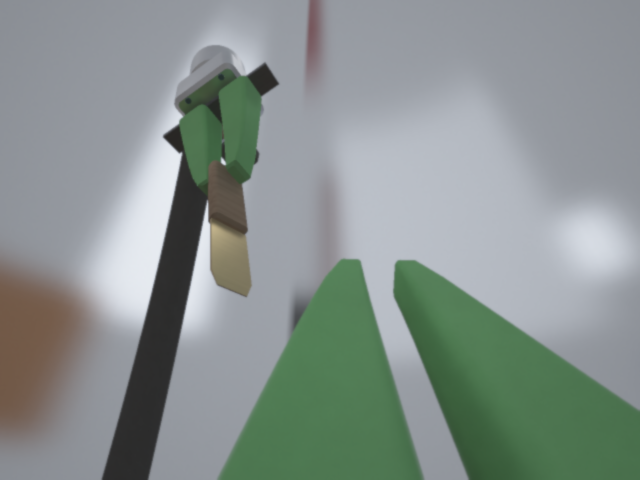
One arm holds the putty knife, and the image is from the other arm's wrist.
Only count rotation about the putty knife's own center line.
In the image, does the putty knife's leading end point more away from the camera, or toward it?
Toward

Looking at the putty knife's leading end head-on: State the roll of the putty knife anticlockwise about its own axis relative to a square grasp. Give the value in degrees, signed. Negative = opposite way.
+18

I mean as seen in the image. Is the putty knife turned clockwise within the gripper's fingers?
No
